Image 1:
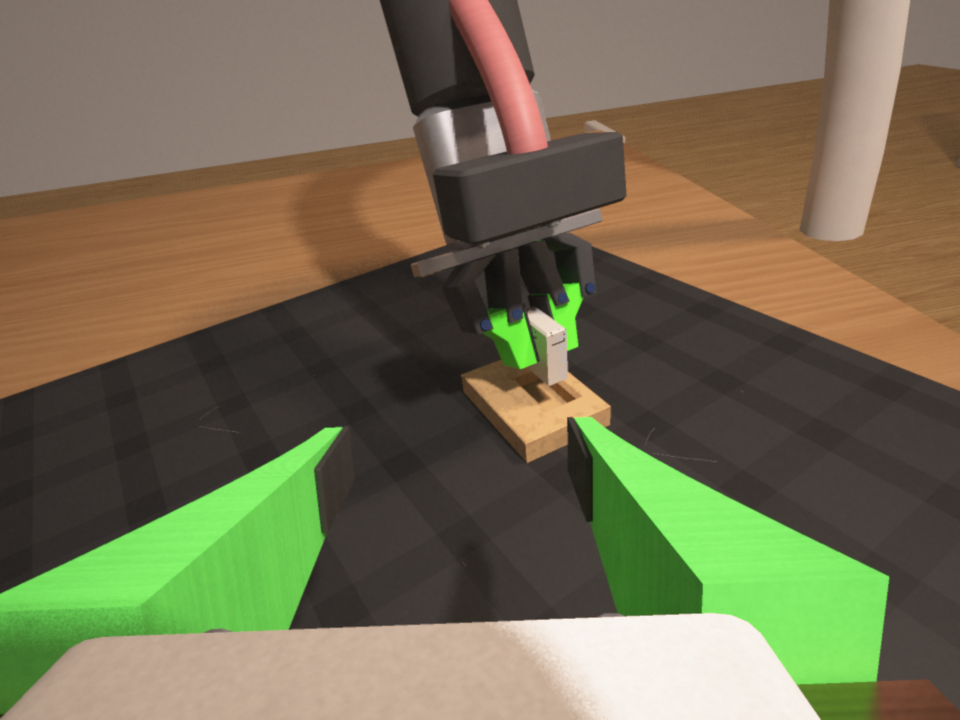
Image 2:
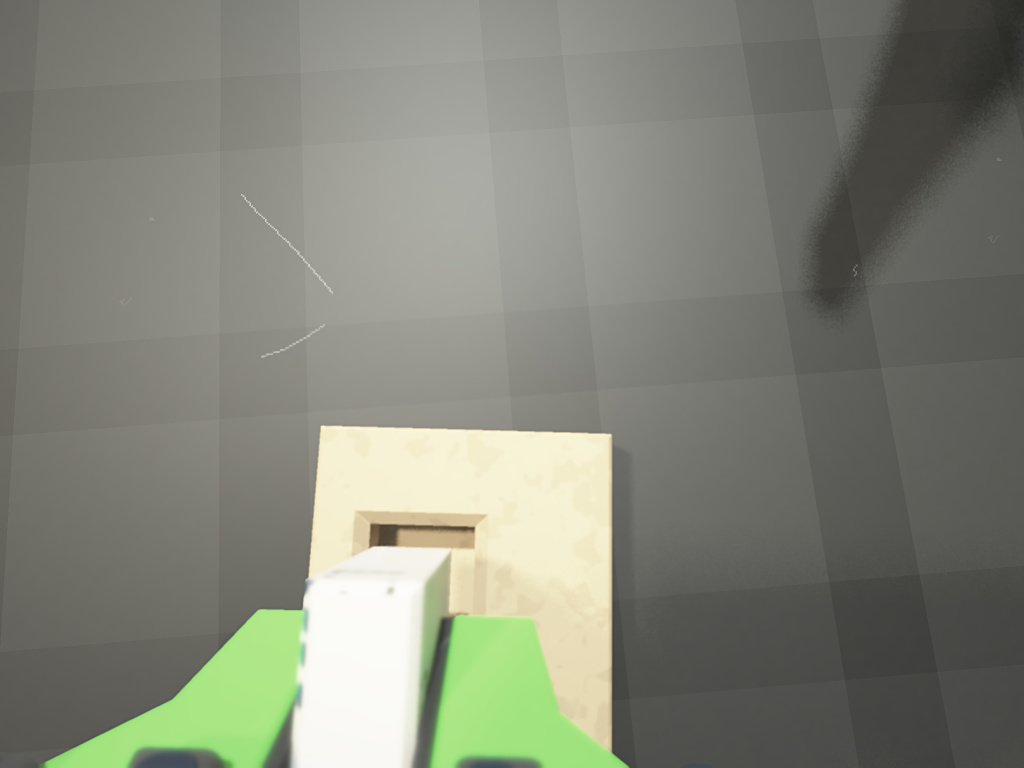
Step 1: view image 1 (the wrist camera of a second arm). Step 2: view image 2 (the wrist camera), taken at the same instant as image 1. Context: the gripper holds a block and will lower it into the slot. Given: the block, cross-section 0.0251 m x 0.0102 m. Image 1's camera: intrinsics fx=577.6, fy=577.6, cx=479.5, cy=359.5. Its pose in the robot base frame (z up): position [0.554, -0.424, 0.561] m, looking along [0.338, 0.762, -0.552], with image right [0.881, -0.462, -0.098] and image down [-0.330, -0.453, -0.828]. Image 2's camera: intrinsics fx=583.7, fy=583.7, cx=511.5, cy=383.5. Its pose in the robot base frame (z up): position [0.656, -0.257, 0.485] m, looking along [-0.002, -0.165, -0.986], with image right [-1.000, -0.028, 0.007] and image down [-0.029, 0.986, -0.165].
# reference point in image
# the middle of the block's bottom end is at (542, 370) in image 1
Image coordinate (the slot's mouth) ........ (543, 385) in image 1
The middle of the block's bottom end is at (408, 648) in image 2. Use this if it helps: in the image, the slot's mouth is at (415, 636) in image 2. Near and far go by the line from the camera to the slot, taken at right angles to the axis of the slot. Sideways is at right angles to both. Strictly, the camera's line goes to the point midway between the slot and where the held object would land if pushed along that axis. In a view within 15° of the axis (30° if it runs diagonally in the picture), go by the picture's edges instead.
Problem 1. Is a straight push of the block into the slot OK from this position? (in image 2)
Yes. It's lined up and straight, so slide it straight in.
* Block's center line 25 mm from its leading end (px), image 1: (540, 324)
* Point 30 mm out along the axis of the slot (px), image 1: (540, 331)
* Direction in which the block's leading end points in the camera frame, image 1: [0.10, 0.83, 0.55]
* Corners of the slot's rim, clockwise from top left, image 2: (367, 524), (475, 527), (466, 755), (351, 752)
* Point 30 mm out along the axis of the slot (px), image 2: (364, 721)
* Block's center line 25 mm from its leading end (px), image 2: (359, 731)
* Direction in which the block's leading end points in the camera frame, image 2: [-0.01, 0.16, 0.99]
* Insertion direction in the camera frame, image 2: [-0.01, 0.16, 0.99]
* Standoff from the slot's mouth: 9.2 mm
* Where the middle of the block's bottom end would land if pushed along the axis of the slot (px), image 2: (419, 630)
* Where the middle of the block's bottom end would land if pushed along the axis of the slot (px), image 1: (543, 386)
